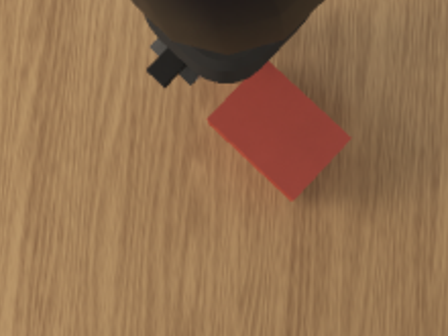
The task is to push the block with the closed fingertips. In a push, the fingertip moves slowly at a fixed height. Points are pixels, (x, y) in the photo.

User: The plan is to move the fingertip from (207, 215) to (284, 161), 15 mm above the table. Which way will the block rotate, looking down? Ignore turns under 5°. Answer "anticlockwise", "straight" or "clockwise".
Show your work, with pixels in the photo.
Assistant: In the photo, it goes mostly right.
The center of mass is at (278, 130).
The push's line passes below the center of mass.
Pushing right, below the center of mass, turns it counterclockwise.
Answer: anticlockwise
